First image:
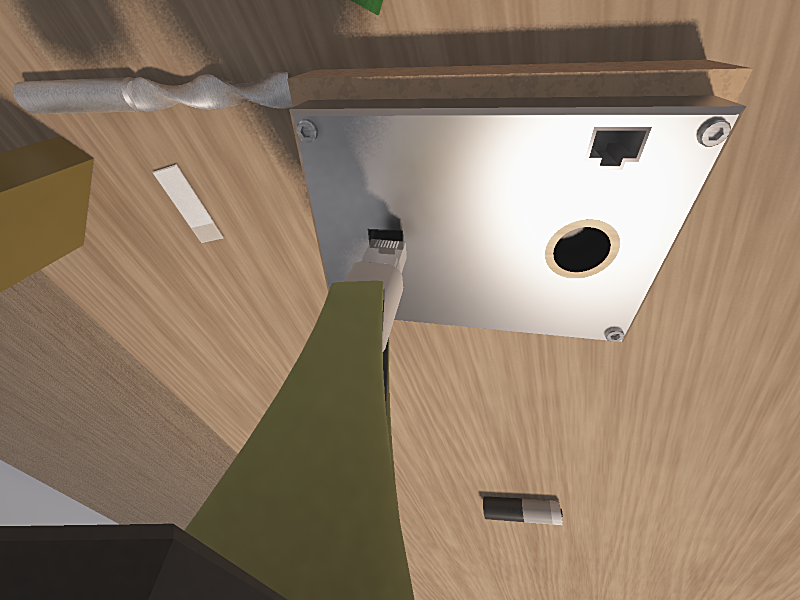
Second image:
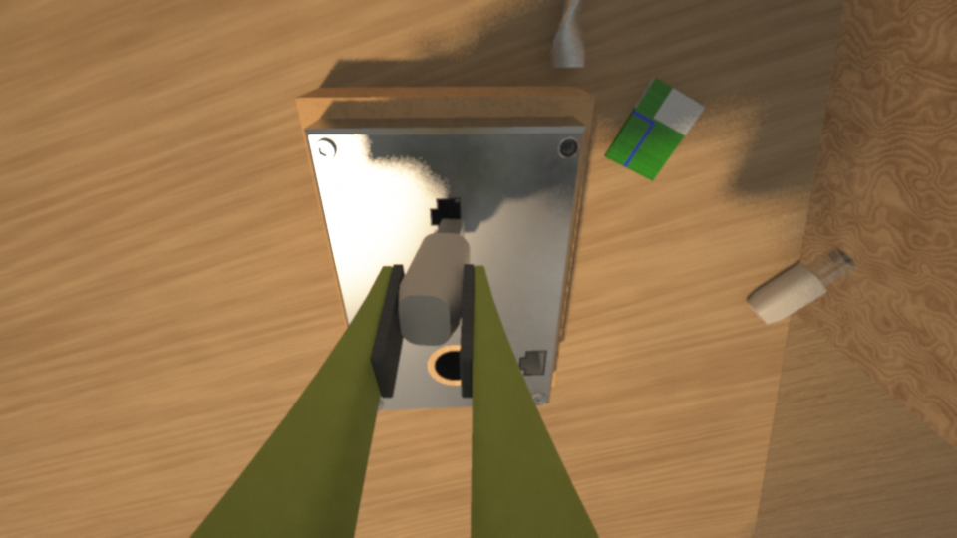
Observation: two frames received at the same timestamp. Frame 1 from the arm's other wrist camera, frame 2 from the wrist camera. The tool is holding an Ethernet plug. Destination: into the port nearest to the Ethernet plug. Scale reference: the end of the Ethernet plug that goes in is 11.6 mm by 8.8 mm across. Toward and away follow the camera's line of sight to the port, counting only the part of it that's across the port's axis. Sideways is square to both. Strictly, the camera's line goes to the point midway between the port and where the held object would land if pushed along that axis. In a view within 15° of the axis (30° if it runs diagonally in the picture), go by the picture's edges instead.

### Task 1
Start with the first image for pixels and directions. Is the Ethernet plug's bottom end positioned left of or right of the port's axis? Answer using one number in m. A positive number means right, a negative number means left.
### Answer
0.0022
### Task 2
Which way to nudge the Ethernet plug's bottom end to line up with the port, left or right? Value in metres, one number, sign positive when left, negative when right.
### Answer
0.0022
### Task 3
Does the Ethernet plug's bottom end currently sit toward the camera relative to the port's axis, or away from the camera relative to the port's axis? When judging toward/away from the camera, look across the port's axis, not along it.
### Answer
toward
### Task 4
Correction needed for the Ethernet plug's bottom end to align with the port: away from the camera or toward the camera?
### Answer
away
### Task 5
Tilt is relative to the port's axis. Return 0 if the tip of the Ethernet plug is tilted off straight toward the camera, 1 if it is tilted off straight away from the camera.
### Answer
0
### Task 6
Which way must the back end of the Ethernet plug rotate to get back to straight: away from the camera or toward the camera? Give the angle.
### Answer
Toward the camera, 8°
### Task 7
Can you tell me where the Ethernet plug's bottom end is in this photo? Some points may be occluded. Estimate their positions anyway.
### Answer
[389, 247]
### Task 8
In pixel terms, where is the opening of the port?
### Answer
[385, 239]
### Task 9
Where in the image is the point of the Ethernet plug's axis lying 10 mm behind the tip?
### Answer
[381, 267]
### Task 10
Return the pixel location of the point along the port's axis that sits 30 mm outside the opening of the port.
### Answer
[363, 289]
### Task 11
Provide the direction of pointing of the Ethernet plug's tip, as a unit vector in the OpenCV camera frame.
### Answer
[0.22, -0.72, 0.66]
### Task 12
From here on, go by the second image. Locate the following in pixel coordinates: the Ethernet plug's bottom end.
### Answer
[453, 237]
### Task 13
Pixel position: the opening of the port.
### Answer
[448, 216]
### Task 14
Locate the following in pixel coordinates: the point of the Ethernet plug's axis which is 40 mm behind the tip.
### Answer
[428, 311]
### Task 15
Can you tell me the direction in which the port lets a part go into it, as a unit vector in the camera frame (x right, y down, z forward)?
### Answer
[-0.05, -0.52, 0.85]
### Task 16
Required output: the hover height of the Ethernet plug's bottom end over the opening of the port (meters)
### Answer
0.0083 m
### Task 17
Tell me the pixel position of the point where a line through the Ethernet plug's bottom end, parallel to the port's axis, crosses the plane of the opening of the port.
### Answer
[453, 225]
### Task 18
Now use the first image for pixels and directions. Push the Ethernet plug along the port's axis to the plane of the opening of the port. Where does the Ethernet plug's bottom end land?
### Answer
[394, 236]
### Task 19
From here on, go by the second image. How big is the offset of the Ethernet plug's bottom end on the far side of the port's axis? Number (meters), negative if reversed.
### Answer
0.0030
